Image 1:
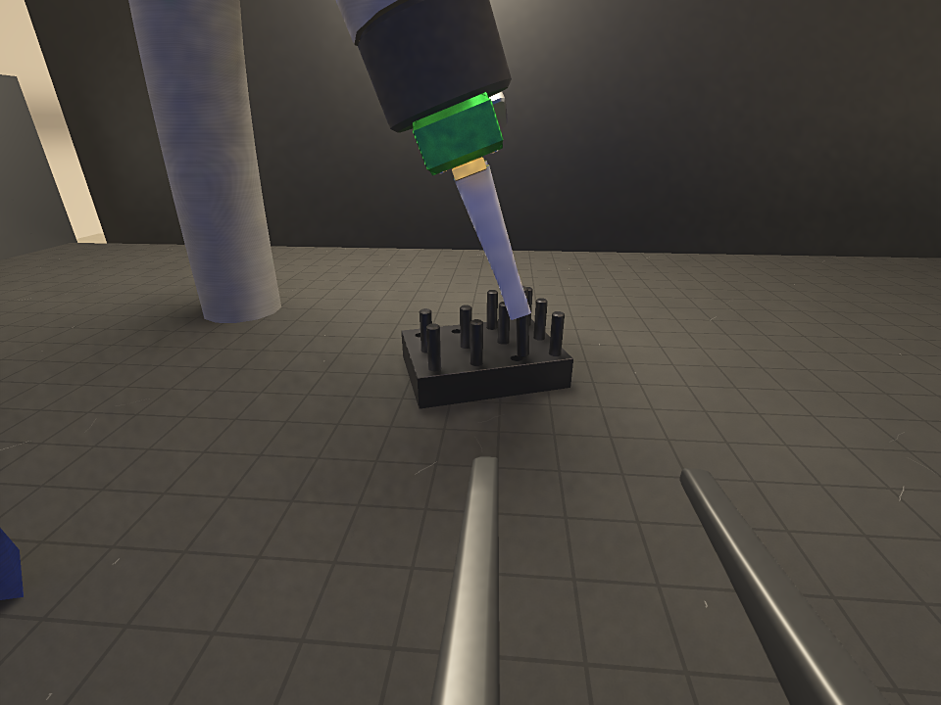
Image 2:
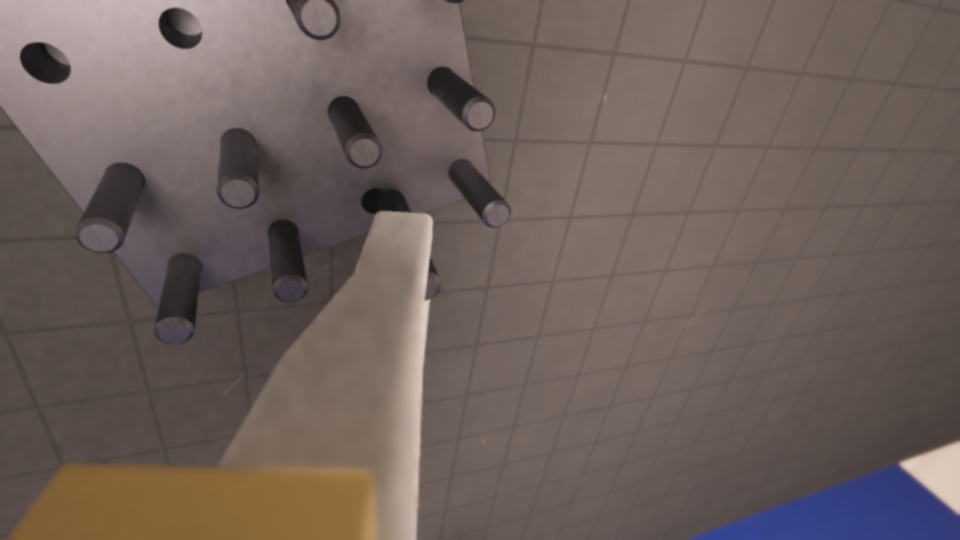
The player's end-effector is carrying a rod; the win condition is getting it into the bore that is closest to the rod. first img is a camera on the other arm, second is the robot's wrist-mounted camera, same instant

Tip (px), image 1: (523, 355)
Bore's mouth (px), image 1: (516, 358)
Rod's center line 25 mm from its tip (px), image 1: (522, 321)
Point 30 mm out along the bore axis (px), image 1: (518, 317)
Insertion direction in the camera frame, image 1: [0.00, 0.90, 0.43]
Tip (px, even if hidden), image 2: (391, 200)
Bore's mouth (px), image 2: (375, 201)
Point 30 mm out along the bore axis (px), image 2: (398, 251)
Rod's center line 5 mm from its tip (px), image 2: (393, 207)
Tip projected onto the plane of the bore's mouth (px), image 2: (389, 197)
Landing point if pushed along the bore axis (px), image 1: (523, 357)
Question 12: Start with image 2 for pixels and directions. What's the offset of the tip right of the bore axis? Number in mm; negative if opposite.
4.4
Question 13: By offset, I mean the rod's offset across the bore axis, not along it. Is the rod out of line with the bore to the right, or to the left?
right
